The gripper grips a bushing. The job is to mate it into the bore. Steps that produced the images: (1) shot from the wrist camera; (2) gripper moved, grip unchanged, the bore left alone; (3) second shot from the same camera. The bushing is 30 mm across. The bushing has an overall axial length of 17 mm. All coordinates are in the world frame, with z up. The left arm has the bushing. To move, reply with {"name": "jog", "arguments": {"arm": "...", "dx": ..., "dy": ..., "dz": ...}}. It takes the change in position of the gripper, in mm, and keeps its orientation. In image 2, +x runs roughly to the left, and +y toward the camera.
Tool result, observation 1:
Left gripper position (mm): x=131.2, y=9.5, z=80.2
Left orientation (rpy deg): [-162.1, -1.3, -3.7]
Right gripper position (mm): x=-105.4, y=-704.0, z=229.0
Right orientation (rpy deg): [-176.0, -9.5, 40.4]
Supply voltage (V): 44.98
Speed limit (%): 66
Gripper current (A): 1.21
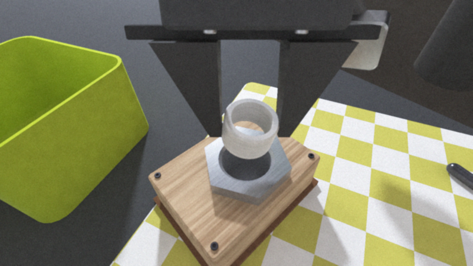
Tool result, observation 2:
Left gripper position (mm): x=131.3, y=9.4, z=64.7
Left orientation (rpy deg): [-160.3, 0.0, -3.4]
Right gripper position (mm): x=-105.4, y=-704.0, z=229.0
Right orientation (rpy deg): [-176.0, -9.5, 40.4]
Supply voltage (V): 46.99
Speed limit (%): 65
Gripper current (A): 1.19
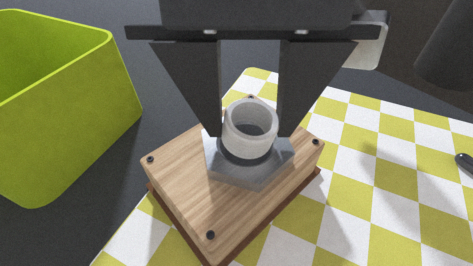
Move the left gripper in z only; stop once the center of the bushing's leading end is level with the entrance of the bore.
{"name": "jog", "arguments": {"arm": "left", "dx": 0.0, "dy": 0.0, "dz": -3.8}}
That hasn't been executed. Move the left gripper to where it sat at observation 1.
{"name": "jog", "arguments": {"arm": "left", "dx": -0.1, "dy": 0.1, "dz": 15.5}}
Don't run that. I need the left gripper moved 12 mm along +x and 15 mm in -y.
{"name": "jog", "arguments": {"arm": "left", "dx": 12.0, "dy": -15.0, "dz": 0.0}}
